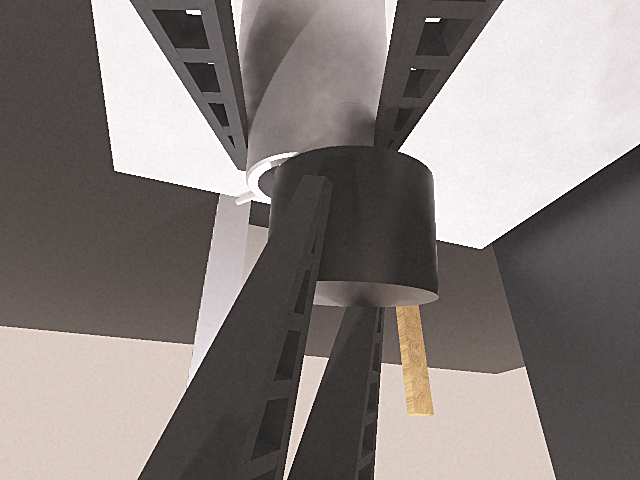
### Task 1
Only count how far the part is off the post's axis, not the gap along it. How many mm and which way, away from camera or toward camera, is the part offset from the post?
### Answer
4.7 mm toward the camera.

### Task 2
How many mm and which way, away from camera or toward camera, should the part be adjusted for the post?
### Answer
4.7 mm away from the camera.

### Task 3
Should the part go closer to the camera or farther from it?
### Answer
Farther

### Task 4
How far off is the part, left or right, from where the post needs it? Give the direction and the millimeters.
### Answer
11.7 mm right

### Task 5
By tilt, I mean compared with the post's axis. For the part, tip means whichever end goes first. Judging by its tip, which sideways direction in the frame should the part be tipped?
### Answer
Left

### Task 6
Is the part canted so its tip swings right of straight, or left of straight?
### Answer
Right

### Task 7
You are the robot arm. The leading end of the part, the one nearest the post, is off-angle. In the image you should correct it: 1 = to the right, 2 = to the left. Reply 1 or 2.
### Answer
2
